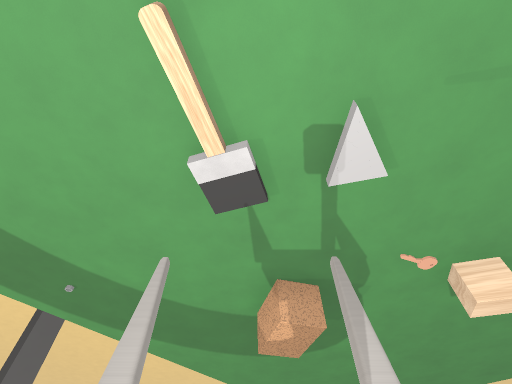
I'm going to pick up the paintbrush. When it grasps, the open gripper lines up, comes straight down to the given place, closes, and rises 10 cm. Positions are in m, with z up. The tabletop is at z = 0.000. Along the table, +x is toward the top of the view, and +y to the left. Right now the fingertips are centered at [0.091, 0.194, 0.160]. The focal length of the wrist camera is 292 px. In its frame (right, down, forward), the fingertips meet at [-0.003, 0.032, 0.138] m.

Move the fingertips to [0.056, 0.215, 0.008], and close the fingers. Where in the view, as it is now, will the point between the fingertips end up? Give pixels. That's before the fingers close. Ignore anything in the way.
[228, 152]

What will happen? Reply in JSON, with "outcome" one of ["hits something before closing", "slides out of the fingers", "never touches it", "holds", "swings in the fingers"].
{"outcome": "holds"}

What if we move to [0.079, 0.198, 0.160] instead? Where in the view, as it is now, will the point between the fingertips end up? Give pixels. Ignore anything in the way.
[241, 275]

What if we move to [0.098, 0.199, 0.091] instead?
[241, 165]

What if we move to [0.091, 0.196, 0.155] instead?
[246, 250]

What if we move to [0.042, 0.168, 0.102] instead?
[286, 236]

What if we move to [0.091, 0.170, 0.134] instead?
[295, 220]

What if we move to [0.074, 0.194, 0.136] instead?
[250, 244]

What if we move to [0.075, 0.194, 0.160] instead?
[250, 279]

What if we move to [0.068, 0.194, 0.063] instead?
[250, 176]
